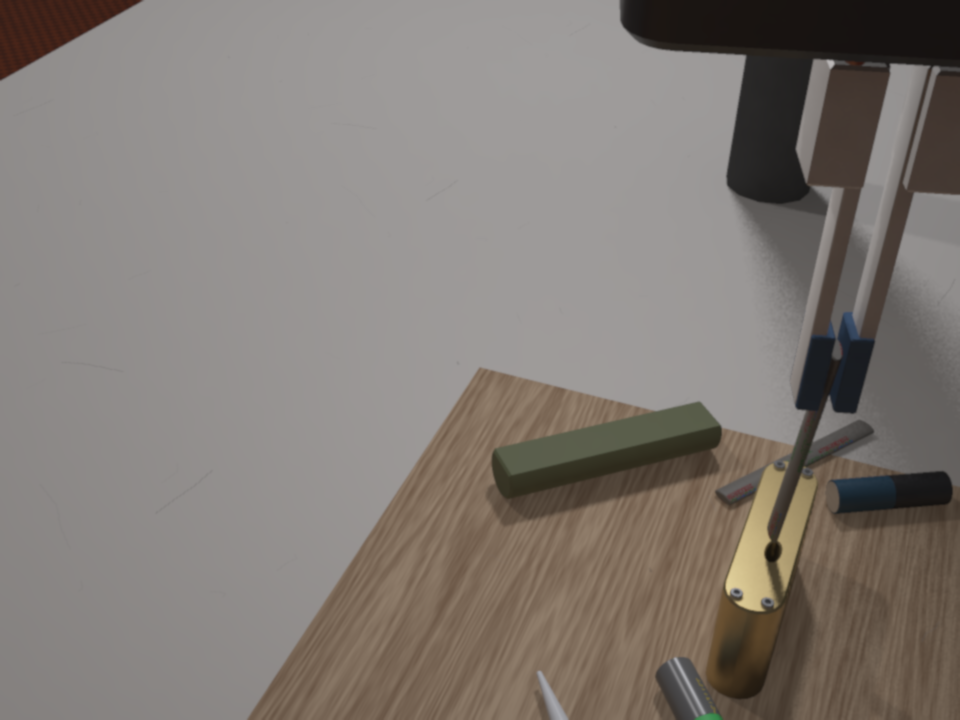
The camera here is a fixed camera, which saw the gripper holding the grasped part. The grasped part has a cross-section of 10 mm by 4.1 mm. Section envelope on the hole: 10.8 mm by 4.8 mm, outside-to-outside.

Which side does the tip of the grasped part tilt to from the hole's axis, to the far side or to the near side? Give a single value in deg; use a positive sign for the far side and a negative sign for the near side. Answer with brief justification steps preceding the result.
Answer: If it were straight, the grasped part would be seen about 48° from end-on
It's seen about 39° from end-on
Its top leans 48 - 39 = 9° to the near side, so its tip points to the far side
So: +9

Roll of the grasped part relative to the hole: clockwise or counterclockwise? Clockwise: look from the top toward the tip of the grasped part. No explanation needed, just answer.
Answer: counterclockwise

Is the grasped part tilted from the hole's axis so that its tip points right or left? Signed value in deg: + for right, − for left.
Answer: -4

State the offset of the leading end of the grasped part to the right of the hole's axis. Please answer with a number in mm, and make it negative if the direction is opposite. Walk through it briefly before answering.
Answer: Tip at [772, 531], hole at [773, 551]
Gap along the axis ≈ 8.6 mm
Pushed straight in, it lands at [768, 549]
Its miss has a component of 4.8 px left
Scale that way ≈ 2.95 px/mm
Offset = 4.8 / 2.95 = 1.6 mm
So: -1.6

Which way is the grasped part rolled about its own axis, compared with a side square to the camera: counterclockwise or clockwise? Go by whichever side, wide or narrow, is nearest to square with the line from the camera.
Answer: counterclockwise
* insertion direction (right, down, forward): [-0.03, 0.81, 0.58]
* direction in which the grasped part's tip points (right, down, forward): [-0.04, 0.70, 0.71]
